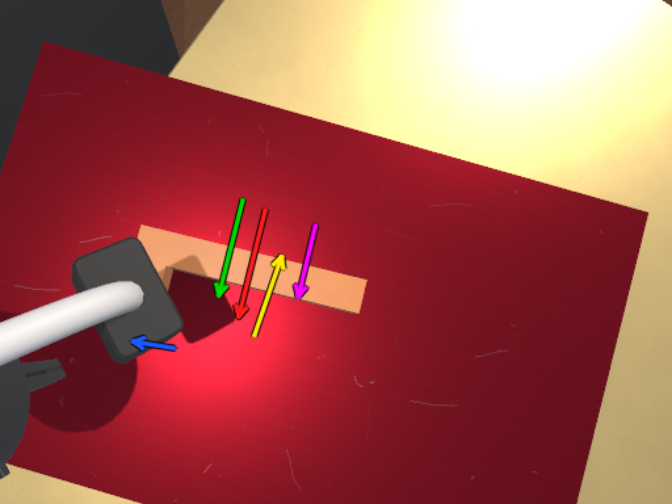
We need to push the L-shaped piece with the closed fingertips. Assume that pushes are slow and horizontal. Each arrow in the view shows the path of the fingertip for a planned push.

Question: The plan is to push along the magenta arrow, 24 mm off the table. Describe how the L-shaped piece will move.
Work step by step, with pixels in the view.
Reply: The push goes from (315, 225) to (298, 296).
In the view, it goes mostly down.
The center of mass is at (222, 278).
The push's line passes right of the center of mass.
Pushing down, right of the center of mass, turns it clockwise.
Answer: It slides, and turns clockwise by about 15° (seen from above).
